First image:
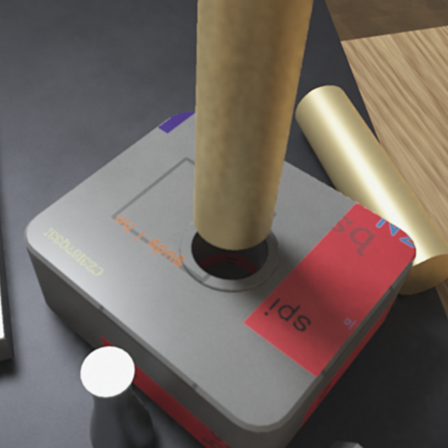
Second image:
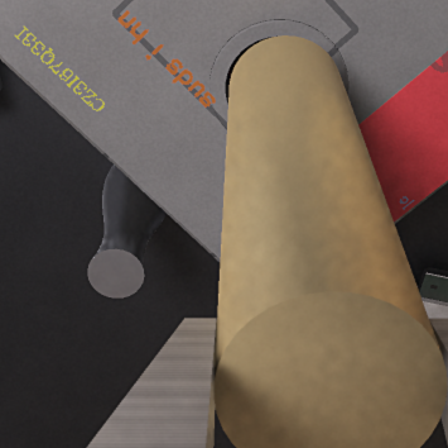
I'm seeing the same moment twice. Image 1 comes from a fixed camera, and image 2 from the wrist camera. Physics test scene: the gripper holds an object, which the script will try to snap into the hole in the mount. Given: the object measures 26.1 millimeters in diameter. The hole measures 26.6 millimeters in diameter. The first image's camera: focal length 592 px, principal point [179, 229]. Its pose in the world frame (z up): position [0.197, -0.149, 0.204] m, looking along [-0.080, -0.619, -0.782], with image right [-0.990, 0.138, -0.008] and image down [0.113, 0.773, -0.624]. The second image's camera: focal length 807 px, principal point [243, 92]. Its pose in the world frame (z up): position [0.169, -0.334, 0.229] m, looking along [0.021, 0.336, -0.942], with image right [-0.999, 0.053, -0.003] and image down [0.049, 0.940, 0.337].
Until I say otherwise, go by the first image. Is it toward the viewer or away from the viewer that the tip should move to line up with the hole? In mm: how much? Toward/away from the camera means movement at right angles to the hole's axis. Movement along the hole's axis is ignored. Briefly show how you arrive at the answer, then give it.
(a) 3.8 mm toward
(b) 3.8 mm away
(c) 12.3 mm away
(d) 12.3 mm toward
The first image: tip at [232, 218], hole at [229, 247]
The second image: tip at [285, 90], hole at [279, 88]
Let g be the gap along the axis, d the offset away from the first image's camera, and s the offset to the right in the first image
s ≈ 0.2 mm
In the first image it looks 9.9 mm out along the axis: 0.6 g + 0.8 d = 9.9
In the second image it looks 0.5 mm out along the axis: 0.33 g - 0.89 d + 0.31 s = 0.5
Solving: g = 11.5 mm, d = 3.8 mm
=> a

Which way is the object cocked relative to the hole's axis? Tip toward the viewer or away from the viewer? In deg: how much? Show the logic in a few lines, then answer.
Tip at [232, 218]
50 mm back along its center line: [245, 97]
If it were straight, that would be at [244, 98]
The difference has a component of 0.9 px away from the viewer
At about 2.41 px/mm, that's 0.9 / 2.41 = 0.4 mm
Its back end leans asin(0.4 / 50) = 0° that way
=> 0 degrees
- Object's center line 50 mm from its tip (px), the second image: [299, 184]
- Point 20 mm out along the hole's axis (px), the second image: [282, 118]
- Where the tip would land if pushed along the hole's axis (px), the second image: [283, 74]
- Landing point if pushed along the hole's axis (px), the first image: [230, 239]
